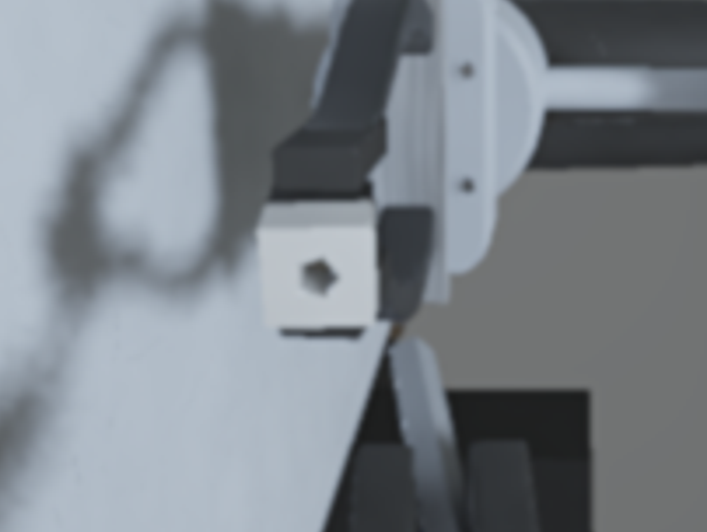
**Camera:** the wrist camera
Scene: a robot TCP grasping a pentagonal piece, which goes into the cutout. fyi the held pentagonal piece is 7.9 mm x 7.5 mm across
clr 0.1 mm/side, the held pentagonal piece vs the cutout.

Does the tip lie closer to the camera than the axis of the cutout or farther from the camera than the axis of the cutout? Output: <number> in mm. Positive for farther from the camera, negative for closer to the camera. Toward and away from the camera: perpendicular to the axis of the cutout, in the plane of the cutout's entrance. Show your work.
Tip at (410, 354), cutout at (316, 278)
Gap along the axis ≈ 10.2 mm
Pushed straight in, it lands at (410, 327)
Its miss has a component of 40.8 px farther from the camera
Scale that way ≈ 4.88 px/mm
Offset = 40.8 / 4.88 = 8.4 mm
=> 8.4

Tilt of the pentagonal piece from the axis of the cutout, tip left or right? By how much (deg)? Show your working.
Tip at (410, 354)
30 mm back along its center line: (433, 472)
If it were straight, that would be at (408, 451)
The difference has a component of 27.6 px right
At about 6.42 px/mm, that's 27.6 / 6.42 = 4.3 mm
Its back end leans asin(4.3 / 30) = 8° that way, so its tip points left
=> left, 8°

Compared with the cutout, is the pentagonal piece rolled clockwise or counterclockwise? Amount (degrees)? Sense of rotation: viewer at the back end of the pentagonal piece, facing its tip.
counterclockwise, 3°

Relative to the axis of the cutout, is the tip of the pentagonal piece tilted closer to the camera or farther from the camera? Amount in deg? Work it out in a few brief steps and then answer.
Tip at (410, 354)
30 mm back along its center line: (433, 472)
If it were straight, that would be at (408, 451)
The difference has a component of 20.4 px farther from the camera
At about 5.55 px/mm, that's 20.4 / 5.55 = 3.7 mm
Its back end leans asin(3.7 / 30) = 7° that way, so its tip points closer to the camera
=> closer, 7°
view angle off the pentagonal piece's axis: 38°
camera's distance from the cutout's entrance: 22.5 cm
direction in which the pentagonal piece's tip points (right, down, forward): [-0.14, -0.44, 0.89]
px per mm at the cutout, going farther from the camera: 4.9
